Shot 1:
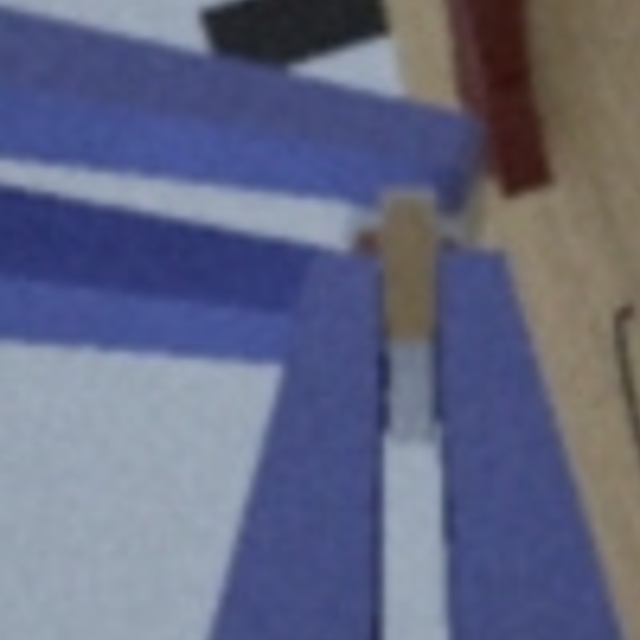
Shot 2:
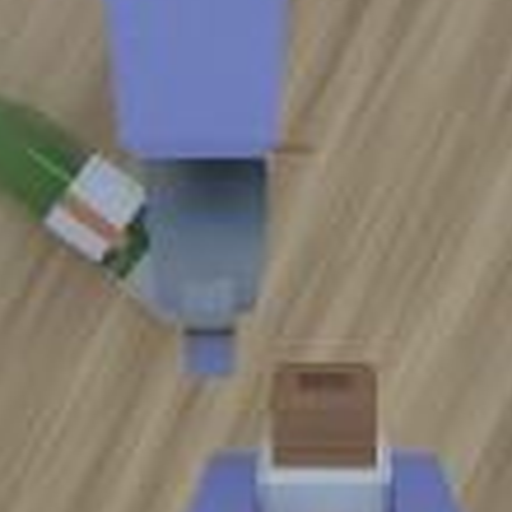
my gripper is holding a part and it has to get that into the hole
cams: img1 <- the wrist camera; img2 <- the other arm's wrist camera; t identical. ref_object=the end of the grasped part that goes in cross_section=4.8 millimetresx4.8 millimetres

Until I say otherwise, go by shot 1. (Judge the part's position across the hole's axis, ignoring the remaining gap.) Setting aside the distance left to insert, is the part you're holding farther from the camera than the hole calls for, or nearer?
Nearer

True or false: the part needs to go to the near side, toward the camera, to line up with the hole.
False

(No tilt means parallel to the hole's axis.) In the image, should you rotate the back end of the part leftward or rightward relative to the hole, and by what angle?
Leftward, 8°

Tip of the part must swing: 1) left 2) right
2

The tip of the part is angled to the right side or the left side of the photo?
It is angled to the left side.
